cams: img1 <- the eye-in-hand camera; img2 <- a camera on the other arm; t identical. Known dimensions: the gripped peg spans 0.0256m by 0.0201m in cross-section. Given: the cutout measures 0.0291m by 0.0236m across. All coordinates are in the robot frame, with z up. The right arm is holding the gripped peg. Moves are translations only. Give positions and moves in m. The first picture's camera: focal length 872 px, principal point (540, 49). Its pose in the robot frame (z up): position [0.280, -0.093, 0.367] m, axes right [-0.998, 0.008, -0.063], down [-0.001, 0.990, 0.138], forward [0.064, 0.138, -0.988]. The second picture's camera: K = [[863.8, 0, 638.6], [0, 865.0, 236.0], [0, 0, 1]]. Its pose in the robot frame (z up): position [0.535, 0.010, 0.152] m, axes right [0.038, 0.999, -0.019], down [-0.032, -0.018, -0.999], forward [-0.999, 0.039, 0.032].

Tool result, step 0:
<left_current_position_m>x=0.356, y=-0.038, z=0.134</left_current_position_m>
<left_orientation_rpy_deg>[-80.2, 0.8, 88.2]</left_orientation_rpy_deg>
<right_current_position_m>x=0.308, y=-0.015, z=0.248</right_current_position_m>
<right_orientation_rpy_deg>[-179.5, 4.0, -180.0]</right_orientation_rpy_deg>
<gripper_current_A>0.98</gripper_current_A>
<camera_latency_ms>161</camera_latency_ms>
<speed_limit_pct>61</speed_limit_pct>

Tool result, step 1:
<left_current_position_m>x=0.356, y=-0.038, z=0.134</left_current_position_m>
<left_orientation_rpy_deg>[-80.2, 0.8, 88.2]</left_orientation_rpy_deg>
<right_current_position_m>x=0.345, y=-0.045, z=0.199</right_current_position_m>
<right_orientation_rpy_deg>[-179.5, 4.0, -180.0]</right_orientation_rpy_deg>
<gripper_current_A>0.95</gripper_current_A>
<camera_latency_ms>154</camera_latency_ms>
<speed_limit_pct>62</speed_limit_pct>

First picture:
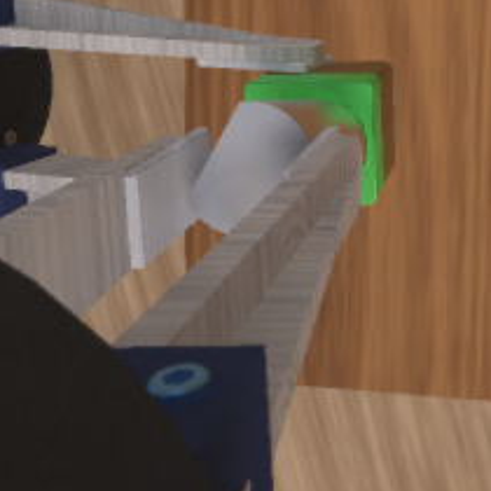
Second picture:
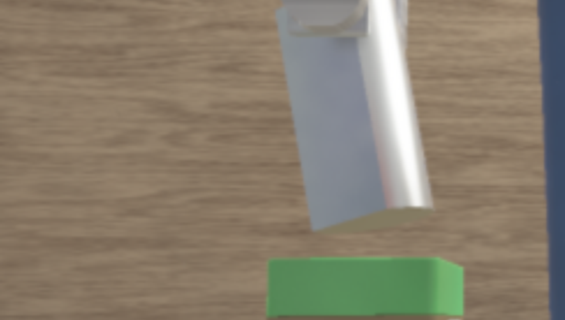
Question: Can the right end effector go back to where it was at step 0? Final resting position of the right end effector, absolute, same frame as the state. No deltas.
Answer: x=0.308, y=-0.015, z=0.248
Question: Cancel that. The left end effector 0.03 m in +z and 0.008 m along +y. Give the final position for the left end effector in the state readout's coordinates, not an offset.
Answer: x=0.356, y=-0.030, z=0.164
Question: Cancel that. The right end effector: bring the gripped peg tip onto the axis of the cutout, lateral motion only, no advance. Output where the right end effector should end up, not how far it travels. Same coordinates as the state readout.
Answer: x=0.348, y=-0.044, z=0.199
